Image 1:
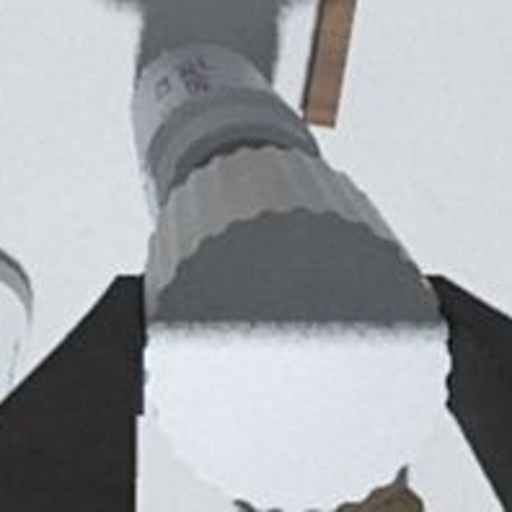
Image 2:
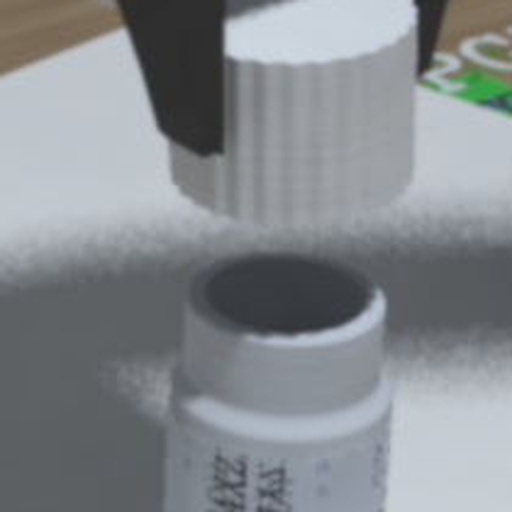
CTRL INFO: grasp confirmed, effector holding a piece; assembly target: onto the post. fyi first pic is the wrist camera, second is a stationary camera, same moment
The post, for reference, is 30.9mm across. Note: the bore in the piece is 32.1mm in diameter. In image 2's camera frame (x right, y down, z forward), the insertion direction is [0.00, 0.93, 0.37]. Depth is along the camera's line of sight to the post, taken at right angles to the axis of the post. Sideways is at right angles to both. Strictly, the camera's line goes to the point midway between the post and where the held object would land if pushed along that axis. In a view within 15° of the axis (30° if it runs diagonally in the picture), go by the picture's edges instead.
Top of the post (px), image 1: (250, 210)
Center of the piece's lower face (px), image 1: (268, 269)
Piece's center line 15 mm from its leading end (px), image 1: (282, 316)
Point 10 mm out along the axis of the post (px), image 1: (260, 232)
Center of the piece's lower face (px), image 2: (290, 169)
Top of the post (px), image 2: (285, 294)
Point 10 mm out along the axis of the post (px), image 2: (288, 237)
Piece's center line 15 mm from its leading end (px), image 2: (291, 81)
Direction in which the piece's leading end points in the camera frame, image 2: [0.05, 0.91, 0.40]
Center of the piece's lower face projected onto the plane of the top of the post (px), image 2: (284, 299)
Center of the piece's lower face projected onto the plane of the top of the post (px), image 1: (243, 216)
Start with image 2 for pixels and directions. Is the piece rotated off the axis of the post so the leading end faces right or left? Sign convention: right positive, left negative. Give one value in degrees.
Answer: 2.5
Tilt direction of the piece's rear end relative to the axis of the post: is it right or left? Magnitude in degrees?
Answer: 2.5° left
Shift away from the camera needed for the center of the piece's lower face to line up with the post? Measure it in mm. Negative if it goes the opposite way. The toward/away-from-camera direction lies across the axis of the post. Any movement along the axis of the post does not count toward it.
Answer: 1.6
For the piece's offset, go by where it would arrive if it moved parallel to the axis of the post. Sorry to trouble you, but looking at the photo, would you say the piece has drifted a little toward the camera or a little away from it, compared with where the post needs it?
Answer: toward
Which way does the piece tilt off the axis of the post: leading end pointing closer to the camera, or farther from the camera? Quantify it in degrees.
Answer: 2.5° farther
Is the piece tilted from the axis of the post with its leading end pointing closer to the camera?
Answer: No
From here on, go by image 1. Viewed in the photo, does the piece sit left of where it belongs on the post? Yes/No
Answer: Yes
